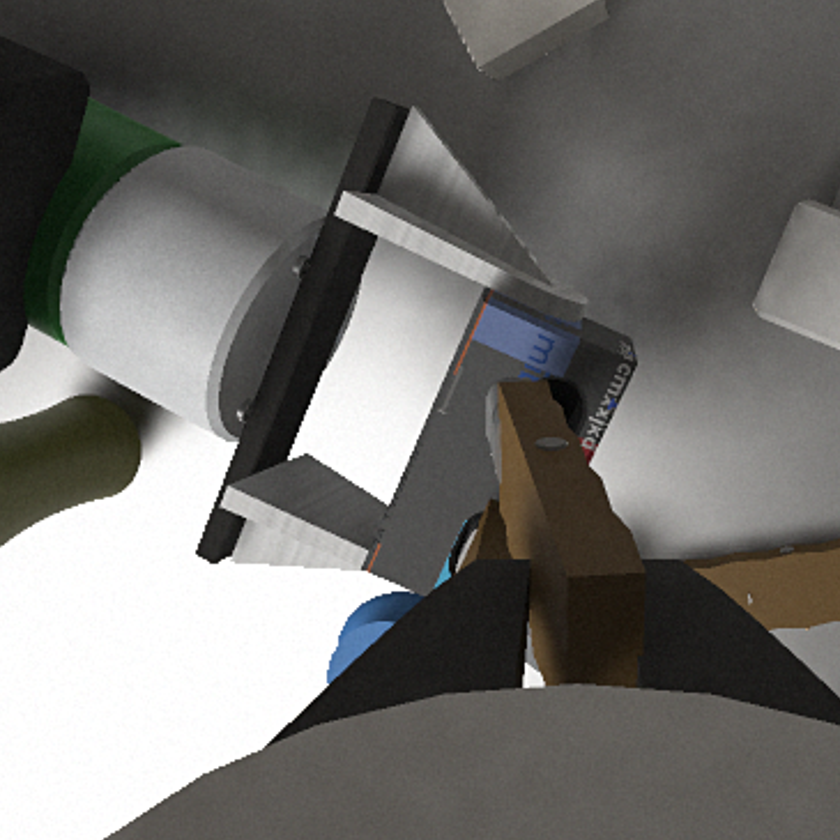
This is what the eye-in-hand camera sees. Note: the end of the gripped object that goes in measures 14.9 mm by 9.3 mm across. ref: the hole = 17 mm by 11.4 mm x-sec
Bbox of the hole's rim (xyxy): [512, 380, 583, 462]
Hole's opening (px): (548, 422)
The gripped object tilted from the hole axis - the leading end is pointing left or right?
Left
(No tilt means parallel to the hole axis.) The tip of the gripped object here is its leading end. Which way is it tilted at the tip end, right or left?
left
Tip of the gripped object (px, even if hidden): (511, 415)
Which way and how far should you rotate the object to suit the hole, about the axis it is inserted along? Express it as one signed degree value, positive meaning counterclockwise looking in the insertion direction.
-24°
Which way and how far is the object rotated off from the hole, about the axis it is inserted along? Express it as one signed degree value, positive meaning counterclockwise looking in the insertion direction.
+24°
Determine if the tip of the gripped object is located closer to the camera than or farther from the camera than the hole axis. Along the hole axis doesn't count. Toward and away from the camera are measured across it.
Closer
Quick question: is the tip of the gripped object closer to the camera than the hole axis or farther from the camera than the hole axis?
Closer
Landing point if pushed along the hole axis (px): (515, 401)
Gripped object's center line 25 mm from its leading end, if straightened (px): (501, 458)
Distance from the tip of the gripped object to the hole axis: 7 mm
